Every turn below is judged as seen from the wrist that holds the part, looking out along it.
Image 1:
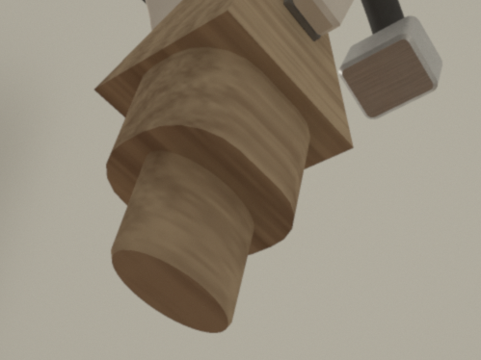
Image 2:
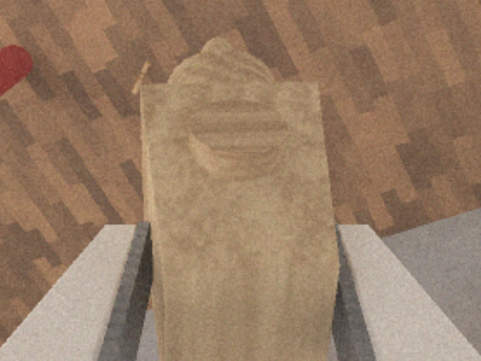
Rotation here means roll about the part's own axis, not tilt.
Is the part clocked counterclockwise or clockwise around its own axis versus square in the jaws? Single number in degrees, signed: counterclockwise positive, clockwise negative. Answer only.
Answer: -2
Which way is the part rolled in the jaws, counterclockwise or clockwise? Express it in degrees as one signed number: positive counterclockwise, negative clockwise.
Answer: -2
